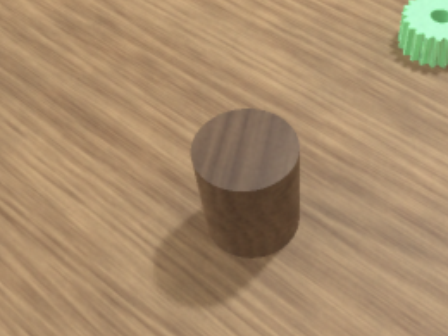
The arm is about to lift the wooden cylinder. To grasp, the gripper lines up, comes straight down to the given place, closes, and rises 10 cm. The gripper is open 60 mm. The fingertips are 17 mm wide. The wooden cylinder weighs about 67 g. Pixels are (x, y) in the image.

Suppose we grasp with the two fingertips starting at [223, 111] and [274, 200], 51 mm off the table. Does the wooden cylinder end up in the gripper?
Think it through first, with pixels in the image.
Way in: clear.
The fingers overlap it by 6 mm from their tips.
Width at the pads: 49 mm
Once gripped, the pads press on it head-on.
Weight: about 67 g
Center of mass: [249, 185], 1 mm horizontally from the middle of where it's gripped
The pads can hold that.
Answer: Yes
